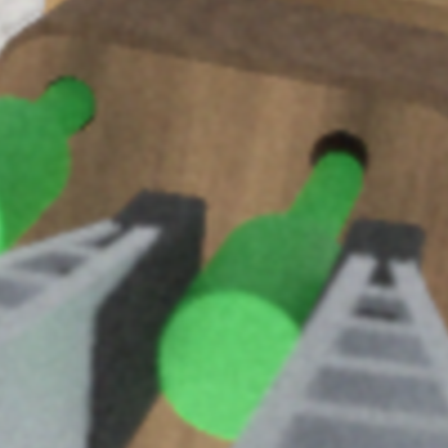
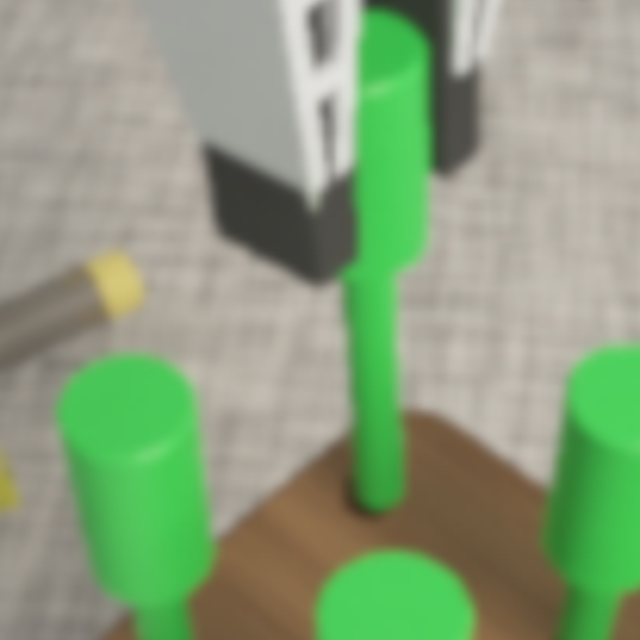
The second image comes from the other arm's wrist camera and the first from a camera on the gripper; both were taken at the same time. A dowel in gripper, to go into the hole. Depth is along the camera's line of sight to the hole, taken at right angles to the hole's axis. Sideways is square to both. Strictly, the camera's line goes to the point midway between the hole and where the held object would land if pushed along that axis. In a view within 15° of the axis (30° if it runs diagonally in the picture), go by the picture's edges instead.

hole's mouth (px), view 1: (339, 158)
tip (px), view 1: (338, 178)
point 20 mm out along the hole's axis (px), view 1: (321, 202)
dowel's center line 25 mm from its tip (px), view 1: (312, 225)
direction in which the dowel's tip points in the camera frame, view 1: [0.06, -0.20, 0.98]
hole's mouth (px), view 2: (368, 495)
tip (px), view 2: (380, 489)
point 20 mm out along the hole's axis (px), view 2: (369, 404)
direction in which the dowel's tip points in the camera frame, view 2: [0.03, 0.56, 0.83]
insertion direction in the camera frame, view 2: [-0.02, 0.55, 0.84]
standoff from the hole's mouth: 2.7 mm
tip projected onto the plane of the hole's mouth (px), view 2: (380, 500)
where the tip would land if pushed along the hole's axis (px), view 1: (340, 172)

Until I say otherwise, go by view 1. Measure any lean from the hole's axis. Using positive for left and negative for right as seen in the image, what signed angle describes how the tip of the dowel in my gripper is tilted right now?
-2°

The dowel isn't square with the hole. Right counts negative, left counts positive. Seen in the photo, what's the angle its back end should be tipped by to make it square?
-2°

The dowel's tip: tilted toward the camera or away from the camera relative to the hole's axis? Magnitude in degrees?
3 degrees away

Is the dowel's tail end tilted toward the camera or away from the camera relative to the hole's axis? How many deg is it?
3 degrees toward
